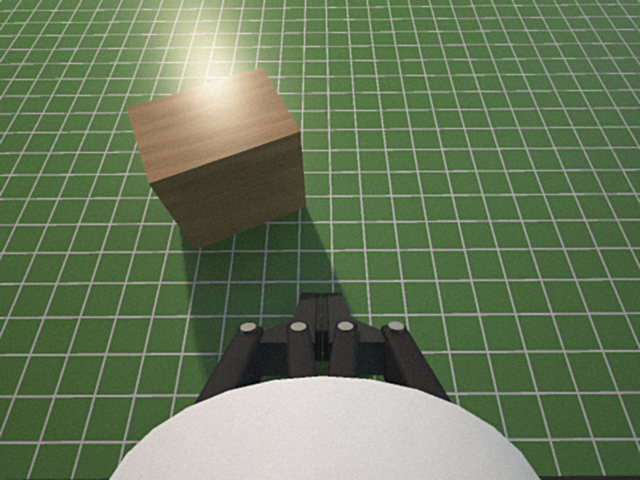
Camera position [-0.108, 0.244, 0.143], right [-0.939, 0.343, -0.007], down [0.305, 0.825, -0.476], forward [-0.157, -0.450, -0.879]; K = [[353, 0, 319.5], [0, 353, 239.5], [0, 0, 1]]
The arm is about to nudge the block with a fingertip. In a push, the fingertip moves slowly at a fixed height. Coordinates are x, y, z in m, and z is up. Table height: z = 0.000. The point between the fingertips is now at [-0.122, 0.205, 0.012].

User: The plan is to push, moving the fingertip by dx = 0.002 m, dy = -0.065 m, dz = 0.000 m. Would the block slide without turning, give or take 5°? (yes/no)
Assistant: no
